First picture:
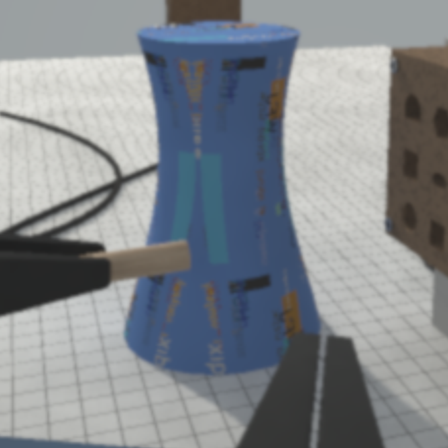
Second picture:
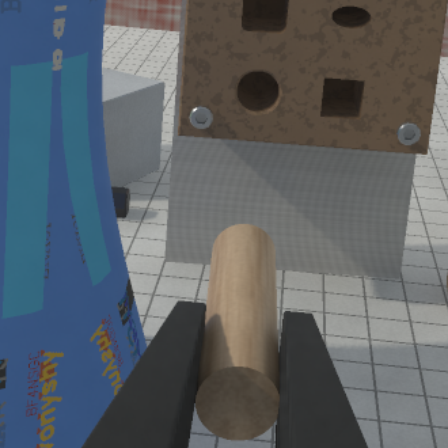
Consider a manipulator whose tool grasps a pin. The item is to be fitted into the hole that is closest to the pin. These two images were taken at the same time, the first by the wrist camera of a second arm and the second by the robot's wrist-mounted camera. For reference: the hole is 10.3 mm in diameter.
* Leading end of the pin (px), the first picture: [186, 255]
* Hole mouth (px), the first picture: [408, 217]
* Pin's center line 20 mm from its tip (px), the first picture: [126, 264]
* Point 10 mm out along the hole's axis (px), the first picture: [384, 220]
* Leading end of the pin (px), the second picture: [243, 253]
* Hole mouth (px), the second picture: [258, 92]
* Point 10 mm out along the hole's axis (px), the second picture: [258, 104]
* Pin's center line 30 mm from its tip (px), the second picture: [239, 359]
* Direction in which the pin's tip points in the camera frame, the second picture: [0.00, -0.26, 0.97]
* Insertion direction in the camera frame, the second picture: [-0.01, -0.24, 0.97]
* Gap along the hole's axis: 83 mm
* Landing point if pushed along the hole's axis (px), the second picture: [246, 104]
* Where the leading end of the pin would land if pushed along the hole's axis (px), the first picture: [404, 223]

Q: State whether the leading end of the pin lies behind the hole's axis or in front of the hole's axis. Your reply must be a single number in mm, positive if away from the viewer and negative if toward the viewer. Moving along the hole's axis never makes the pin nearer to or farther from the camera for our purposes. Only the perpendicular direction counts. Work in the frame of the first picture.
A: 4

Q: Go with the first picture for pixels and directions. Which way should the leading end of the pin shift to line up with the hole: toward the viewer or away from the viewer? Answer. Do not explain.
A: Toward

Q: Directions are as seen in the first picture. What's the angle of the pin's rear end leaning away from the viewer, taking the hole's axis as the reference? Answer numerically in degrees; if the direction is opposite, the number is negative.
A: 0.8

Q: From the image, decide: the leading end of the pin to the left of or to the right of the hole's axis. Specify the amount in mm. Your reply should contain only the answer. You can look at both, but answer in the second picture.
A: Left, 3 mm
